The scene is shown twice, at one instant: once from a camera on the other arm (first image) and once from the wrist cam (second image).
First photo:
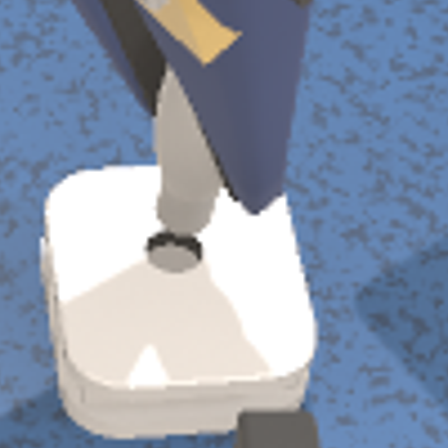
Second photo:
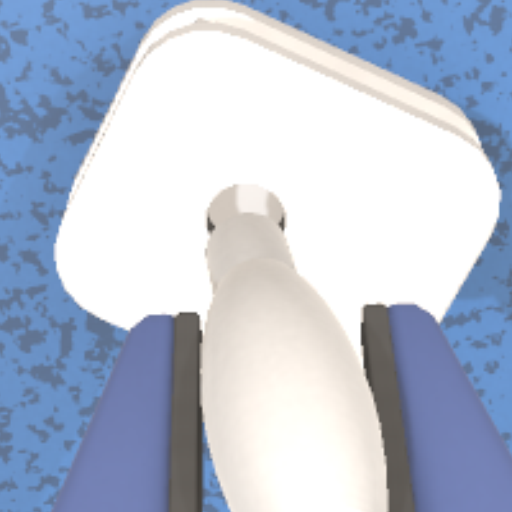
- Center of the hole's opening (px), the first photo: (173, 250)
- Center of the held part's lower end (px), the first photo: (183, 213)
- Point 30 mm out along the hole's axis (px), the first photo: (199, 68)
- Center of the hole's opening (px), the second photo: (245, 220)
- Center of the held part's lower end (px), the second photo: (245, 247)
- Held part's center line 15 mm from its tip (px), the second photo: (274, 358)
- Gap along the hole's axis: 6.3 mm
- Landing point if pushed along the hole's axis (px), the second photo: (245, 212)
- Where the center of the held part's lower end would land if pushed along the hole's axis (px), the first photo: (178, 248)
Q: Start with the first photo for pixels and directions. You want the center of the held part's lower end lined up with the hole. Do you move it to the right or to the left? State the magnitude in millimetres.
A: Left, 0.6 mm
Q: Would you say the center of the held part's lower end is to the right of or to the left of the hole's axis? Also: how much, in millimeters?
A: Right, 0.6 mm
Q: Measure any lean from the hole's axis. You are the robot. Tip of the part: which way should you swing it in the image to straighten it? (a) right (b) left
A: a
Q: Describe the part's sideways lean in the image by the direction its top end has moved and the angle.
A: Right, 3°
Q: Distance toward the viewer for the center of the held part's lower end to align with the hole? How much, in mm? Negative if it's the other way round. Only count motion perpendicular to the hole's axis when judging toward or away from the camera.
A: 0.5
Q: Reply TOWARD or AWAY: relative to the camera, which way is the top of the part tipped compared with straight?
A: TOWARD
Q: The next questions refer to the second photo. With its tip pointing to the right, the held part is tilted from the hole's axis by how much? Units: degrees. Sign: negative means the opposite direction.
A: -8
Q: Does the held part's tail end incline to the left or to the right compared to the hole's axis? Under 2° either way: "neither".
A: Right
